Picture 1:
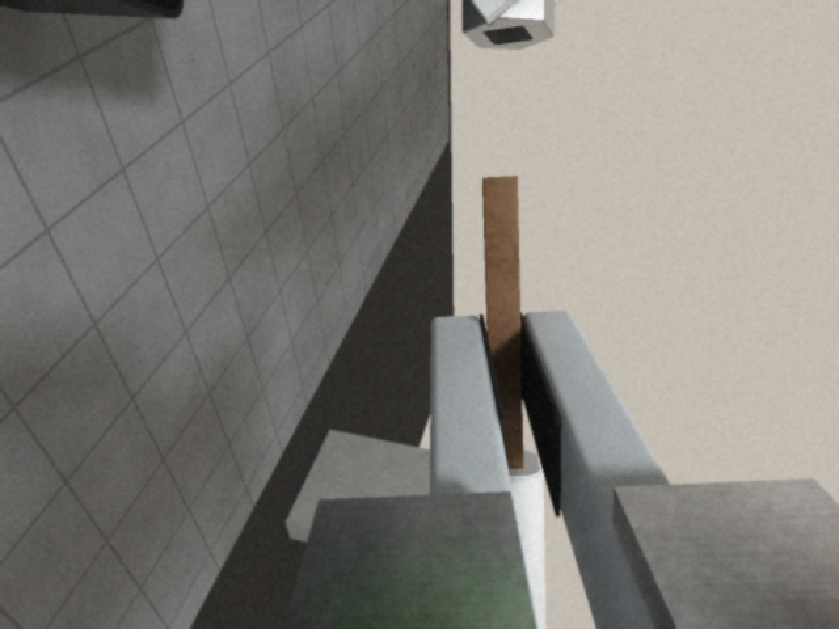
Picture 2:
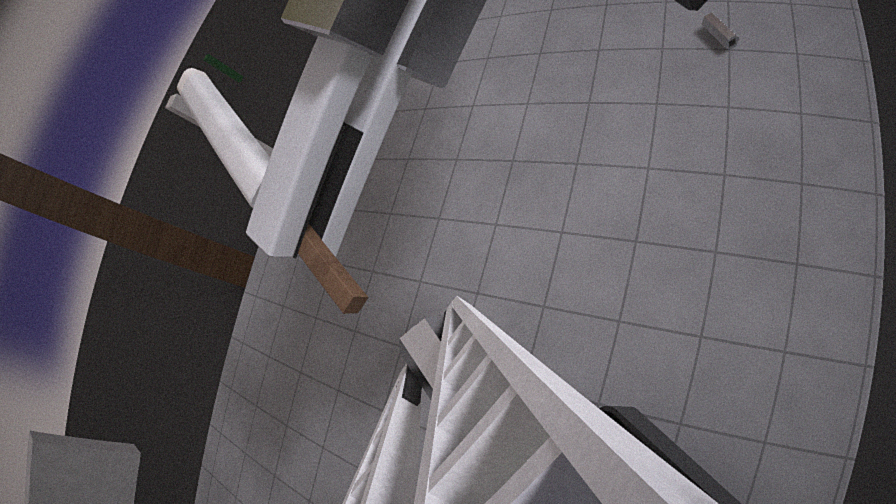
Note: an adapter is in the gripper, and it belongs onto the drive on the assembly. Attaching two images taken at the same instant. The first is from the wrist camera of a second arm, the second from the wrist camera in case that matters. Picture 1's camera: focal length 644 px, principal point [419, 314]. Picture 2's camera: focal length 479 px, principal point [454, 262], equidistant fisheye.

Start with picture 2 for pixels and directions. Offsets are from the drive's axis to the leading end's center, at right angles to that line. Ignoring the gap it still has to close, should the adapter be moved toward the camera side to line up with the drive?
No

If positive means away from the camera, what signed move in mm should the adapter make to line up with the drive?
+7.0 mm

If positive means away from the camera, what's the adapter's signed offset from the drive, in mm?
-7.0 mm

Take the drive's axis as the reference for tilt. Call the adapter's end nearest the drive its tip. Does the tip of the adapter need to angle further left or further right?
Further left

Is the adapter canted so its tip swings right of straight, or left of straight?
Right

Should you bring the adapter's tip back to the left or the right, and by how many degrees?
The left, 7°

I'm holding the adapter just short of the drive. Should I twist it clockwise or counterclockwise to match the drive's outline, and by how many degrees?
Counterclockwise, 18 degrees.

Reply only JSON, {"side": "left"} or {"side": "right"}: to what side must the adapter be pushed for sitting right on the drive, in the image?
{"side": "left"}
